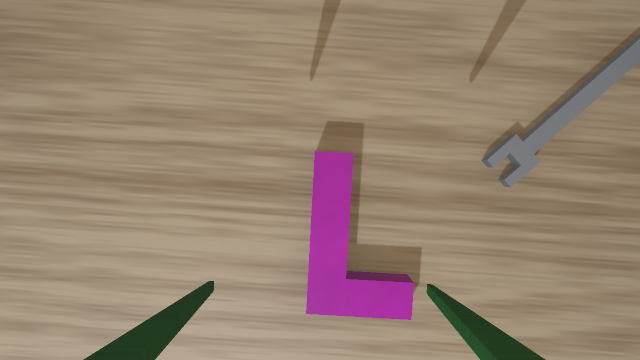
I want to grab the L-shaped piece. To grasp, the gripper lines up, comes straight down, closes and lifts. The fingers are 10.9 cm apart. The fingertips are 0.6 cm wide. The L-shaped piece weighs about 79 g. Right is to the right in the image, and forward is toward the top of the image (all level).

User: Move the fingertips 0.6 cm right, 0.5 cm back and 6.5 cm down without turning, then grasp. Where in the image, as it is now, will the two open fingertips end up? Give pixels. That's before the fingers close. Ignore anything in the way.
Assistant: (256, 254) and (402, 256)

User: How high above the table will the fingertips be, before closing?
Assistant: 2.1 cm

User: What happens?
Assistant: The fingers miss it, and close on air.

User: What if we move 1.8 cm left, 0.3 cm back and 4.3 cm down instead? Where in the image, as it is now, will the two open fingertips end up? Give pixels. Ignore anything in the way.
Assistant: (212, 262) and (375, 264)

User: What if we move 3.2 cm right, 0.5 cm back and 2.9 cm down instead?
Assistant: (283, 273) and (460, 275)

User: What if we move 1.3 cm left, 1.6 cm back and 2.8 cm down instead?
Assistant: (211, 292) and (388, 294)

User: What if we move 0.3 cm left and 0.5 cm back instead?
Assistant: (209, 295) and (421, 298)

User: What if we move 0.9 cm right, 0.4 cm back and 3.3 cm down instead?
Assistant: (248, 268) and (420, 271)

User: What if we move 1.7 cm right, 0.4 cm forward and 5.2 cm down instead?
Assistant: (267, 248) and (423, 251)
